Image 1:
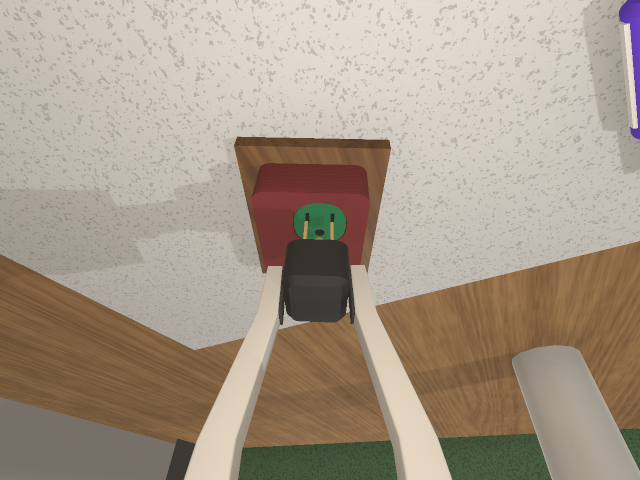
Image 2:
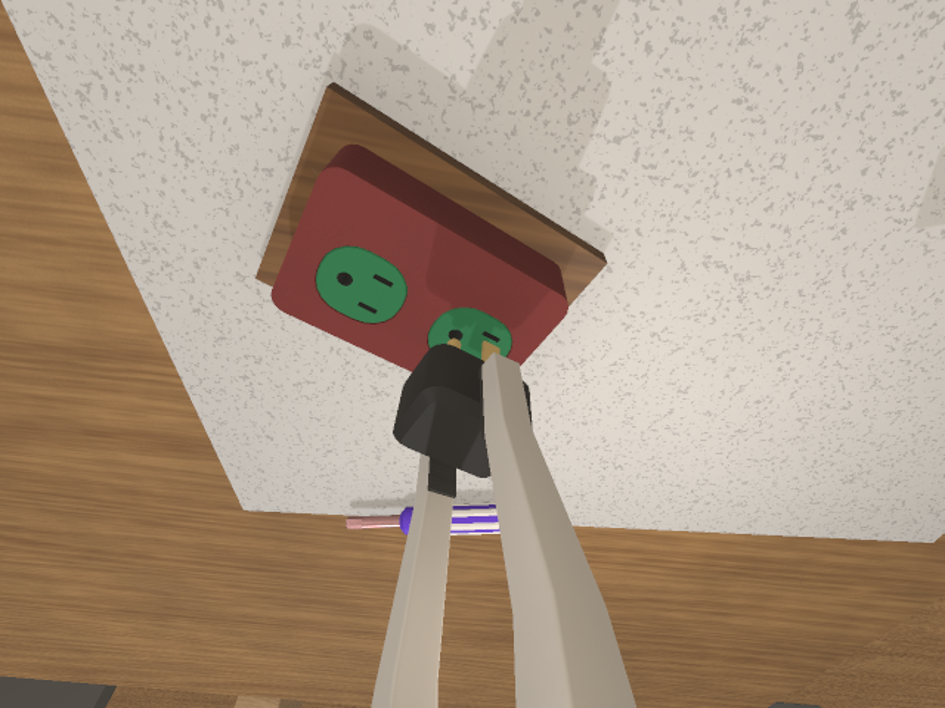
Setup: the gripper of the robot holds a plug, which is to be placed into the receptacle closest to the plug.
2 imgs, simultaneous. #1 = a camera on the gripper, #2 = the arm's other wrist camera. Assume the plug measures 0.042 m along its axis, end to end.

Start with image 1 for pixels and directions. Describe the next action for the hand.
It's lined up and straight, so slide it straight in.
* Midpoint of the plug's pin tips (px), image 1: (319, 232)
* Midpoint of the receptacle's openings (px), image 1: (319, 224)
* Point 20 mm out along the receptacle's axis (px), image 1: (318, 255)
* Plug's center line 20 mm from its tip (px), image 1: (317, 263)
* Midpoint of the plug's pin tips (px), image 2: (468, 350)
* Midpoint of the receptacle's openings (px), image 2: (469, 342)
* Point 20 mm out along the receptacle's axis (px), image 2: (467, 379)
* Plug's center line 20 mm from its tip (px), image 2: (465, 389)
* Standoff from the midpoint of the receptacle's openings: 5.0 mm
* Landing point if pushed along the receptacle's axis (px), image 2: (469, 342)
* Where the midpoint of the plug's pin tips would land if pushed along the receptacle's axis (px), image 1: (319, 225)
